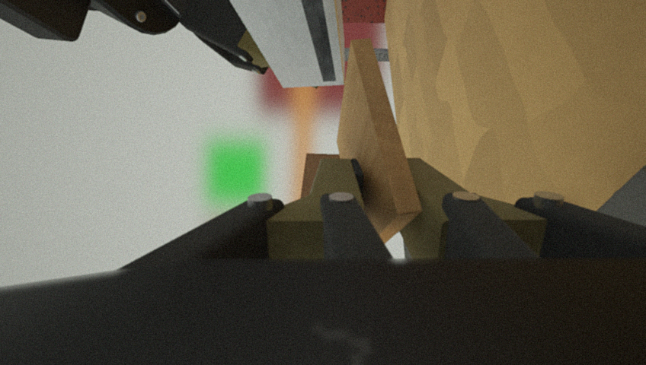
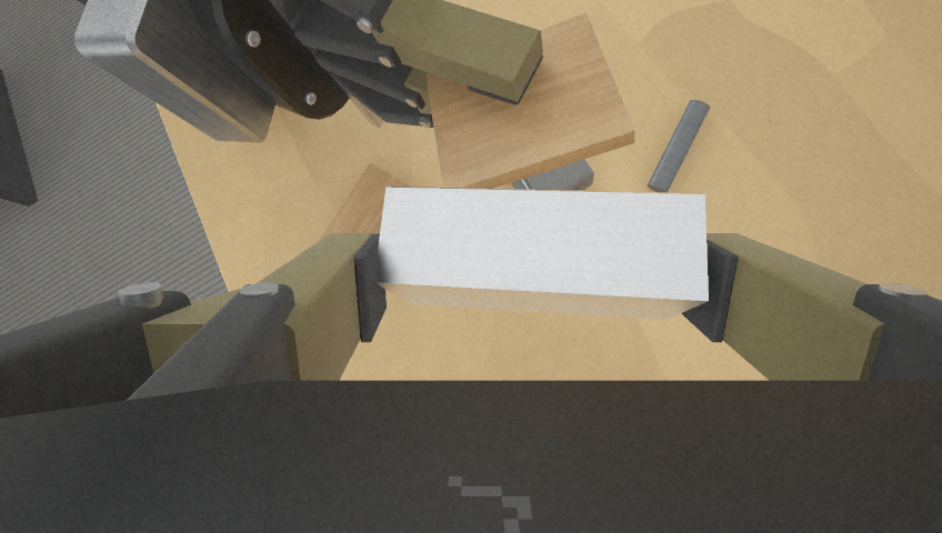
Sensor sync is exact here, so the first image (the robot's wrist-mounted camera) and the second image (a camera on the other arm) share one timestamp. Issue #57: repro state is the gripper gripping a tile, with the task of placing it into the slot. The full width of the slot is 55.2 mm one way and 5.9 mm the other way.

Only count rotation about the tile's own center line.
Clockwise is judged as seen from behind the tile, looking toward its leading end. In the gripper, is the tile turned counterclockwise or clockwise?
Clockwise
